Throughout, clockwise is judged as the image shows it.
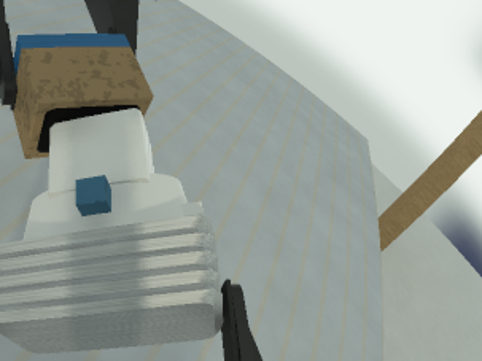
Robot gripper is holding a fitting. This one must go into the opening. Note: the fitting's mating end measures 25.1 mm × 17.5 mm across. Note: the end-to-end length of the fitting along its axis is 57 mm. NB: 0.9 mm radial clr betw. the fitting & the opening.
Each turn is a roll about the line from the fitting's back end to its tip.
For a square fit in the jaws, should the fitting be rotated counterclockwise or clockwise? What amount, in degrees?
Clockwise, 13 deg

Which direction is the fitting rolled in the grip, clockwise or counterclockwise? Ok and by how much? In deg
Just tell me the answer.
Counterclockwise, 13 deg
